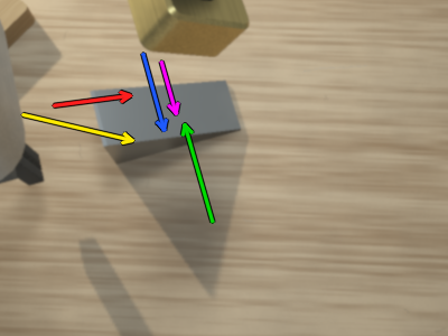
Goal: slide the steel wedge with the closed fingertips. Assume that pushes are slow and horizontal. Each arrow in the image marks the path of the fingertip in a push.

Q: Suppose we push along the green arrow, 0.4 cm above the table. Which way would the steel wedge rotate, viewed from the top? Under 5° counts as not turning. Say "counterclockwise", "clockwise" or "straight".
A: counterclockwise

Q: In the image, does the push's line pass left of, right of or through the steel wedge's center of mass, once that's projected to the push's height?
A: Right of it

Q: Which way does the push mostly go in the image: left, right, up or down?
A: up

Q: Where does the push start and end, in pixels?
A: From (212, 221) to (184, 124)
